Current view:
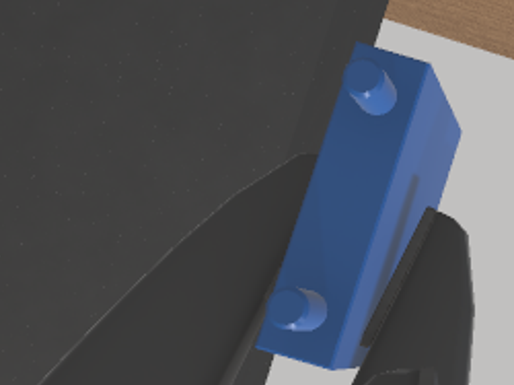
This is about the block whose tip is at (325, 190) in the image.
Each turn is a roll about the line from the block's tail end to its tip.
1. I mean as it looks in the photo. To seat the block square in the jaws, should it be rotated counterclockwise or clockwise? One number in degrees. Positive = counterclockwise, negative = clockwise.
-9.2
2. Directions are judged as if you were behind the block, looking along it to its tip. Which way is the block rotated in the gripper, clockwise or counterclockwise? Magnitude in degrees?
clockwise, 9.2°
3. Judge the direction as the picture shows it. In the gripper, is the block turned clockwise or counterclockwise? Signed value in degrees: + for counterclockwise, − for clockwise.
9.2
